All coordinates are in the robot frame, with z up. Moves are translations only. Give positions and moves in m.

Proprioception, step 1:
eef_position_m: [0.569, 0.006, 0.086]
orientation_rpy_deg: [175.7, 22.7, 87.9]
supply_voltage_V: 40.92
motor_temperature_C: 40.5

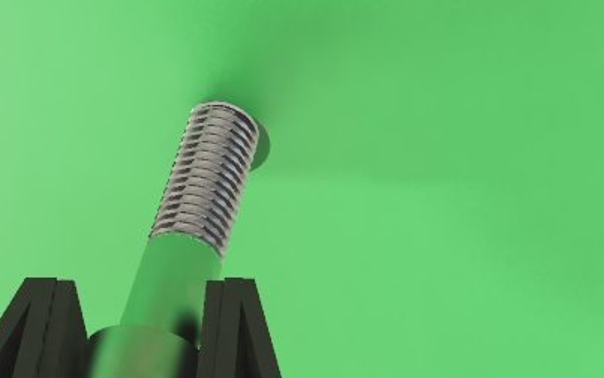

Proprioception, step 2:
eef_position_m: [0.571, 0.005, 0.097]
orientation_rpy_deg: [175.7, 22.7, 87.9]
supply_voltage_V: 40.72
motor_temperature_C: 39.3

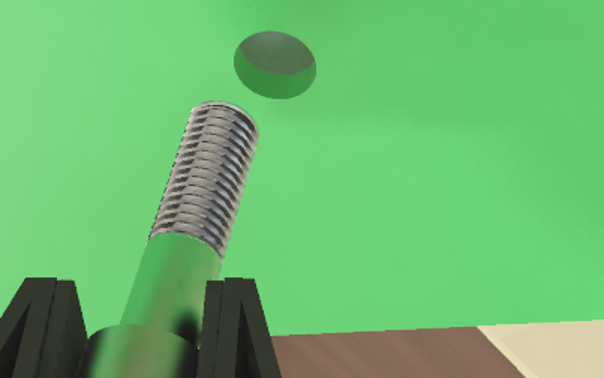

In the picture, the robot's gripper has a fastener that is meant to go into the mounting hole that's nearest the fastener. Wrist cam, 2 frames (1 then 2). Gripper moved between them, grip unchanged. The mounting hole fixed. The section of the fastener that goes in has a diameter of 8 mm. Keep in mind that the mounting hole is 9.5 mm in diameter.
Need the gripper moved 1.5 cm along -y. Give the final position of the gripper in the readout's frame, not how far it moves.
[0.571, -0.010, 0.097]
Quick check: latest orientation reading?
[175.7, 22.7, 87.9]
